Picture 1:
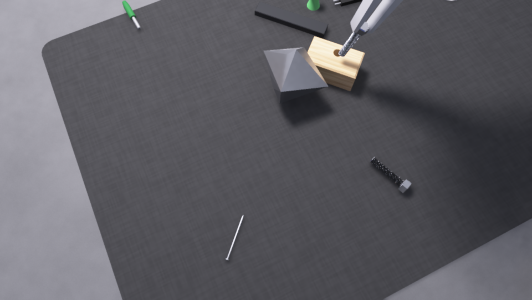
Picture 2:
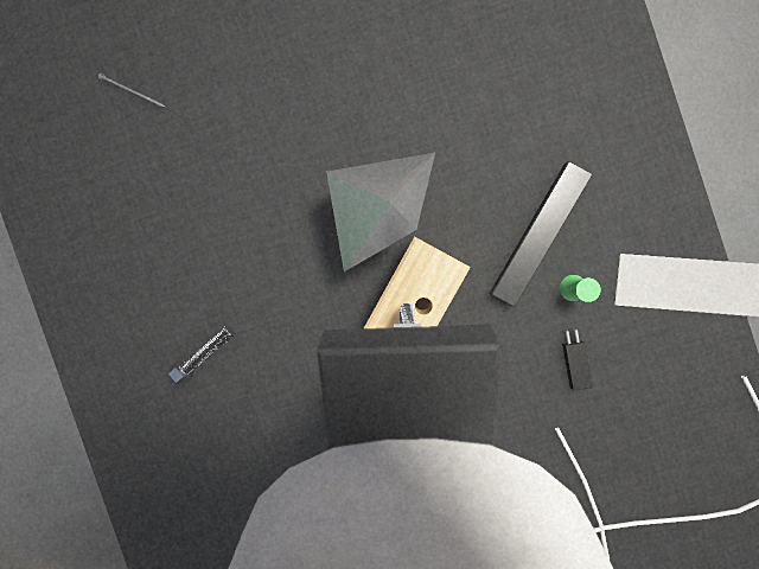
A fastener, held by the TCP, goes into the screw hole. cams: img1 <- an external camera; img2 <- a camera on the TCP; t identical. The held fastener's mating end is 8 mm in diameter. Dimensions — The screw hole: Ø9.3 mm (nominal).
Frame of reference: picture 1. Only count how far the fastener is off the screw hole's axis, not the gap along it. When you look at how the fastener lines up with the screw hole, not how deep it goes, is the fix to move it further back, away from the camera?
Yes
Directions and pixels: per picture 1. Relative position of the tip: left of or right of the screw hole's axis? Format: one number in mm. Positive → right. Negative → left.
+4.4
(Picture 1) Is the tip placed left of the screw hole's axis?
no
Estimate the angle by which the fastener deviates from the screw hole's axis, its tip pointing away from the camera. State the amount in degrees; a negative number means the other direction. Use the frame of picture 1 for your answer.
-8
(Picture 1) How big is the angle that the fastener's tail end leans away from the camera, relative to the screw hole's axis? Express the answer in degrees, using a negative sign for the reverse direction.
+8
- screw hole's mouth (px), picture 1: x=337, y=52
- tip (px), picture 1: x=341, y=53
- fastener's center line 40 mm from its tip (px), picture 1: x=360, y=28
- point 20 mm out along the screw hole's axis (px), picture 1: x=341, y=41
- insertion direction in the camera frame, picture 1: [0.00, 0.36, 0.93]
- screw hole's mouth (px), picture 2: x=423, y=306
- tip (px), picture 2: x=406, y=309
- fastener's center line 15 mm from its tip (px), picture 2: x=407, y=321
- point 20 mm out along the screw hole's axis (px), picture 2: x=425, y=310
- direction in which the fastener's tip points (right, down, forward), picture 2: [0.05, -0.32, 0.94]
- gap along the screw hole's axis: 10.7 mm
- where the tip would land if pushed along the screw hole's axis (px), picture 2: x=406, y=307
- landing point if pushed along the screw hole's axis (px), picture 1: x=339, y=59
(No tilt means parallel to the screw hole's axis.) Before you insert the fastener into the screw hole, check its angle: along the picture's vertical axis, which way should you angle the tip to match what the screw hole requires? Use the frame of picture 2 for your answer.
Down
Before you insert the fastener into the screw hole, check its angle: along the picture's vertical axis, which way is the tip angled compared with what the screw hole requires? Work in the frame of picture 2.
Up
